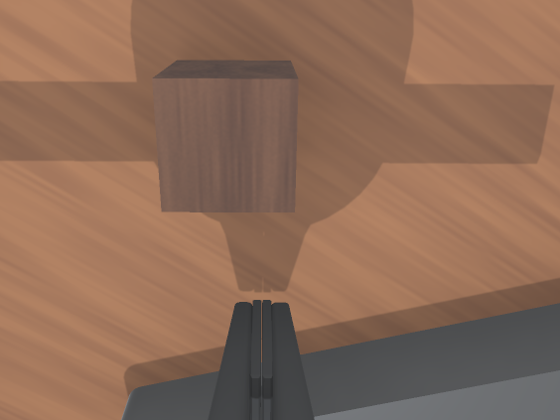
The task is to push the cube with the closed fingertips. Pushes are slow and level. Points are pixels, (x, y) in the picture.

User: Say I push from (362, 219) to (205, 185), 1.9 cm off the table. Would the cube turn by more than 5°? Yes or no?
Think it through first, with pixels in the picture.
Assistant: In the picture, it goes mostly left.
The center of mass is at (231, 130). Projected to the push's height, it's at (229, 135).
The push's line passes below the center of mass.
Pushing left, below the center of mass, turns it clockwise.
Answer: Yes
